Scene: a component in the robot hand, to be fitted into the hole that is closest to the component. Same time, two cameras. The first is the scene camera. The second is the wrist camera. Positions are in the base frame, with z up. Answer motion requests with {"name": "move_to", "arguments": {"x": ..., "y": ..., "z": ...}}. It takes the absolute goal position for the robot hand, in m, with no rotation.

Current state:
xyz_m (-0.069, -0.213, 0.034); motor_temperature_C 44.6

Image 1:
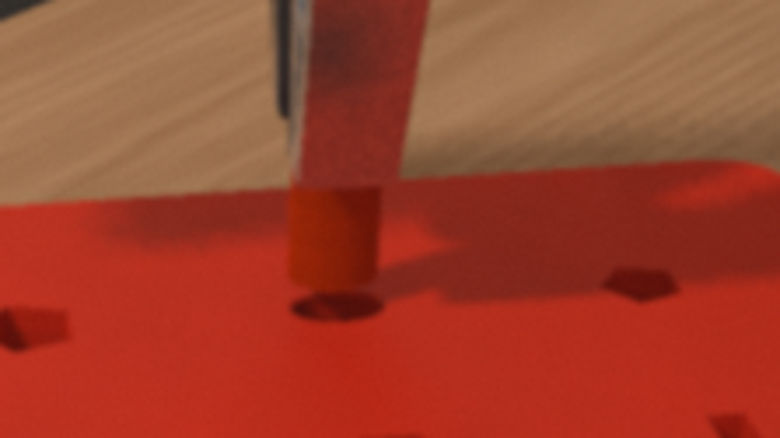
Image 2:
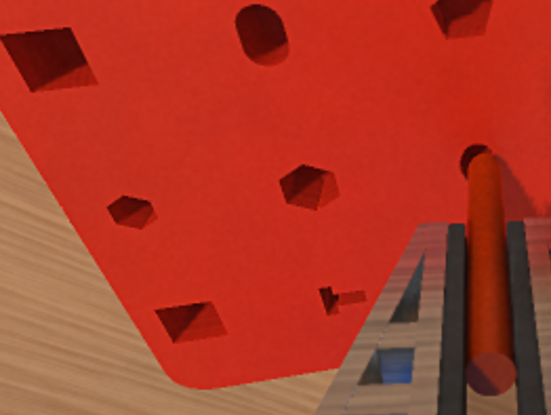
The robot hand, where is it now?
(-0.069, -0.213, 0.034)
